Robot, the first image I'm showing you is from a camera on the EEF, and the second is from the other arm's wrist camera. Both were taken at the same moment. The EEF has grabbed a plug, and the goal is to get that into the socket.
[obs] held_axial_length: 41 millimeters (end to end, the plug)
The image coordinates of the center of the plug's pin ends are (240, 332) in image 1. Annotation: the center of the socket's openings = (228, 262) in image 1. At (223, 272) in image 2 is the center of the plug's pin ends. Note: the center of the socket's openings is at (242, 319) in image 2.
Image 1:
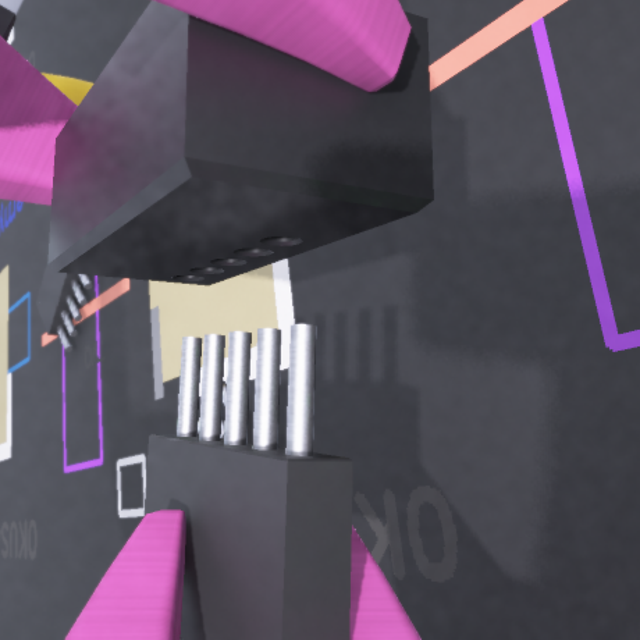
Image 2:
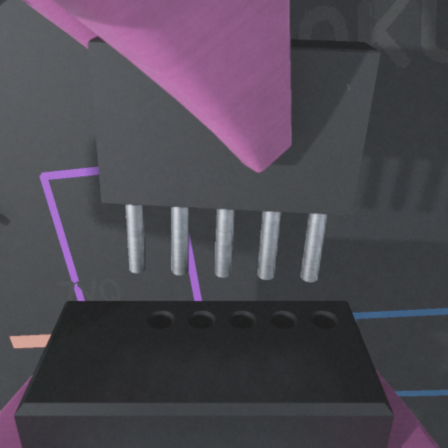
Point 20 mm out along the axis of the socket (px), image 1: (226, 399)
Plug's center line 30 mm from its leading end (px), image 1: (230, 555)
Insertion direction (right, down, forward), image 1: [0.01, -0.98, 0.18]
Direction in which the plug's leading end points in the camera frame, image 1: [0.04, -0.99, 0.17]
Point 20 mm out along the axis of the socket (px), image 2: (245, 229)
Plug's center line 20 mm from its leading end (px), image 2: (227, 173)
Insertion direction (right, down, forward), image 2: [0.00, 0.90, 0.43]
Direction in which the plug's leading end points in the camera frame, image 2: [-0.03, 0.89, 0.45]
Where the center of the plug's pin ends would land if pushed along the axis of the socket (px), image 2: (222, 318)
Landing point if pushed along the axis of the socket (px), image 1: (241, 257)

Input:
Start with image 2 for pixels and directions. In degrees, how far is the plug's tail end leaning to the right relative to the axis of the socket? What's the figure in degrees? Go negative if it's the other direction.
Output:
1.7

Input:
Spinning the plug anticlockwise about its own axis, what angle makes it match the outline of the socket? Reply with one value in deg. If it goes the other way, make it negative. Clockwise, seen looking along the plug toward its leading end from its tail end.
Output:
2.7

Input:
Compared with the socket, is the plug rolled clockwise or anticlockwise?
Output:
Clockwise

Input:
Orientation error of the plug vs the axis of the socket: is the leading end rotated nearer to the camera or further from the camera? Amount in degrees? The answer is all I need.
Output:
Further, 1.1°

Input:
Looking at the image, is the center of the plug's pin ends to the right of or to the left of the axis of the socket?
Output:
Left

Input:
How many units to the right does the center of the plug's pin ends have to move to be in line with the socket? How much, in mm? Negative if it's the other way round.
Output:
3.9

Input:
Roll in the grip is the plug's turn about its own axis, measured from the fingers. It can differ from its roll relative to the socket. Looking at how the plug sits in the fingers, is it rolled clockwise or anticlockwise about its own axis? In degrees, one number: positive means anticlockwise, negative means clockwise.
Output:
-30.1
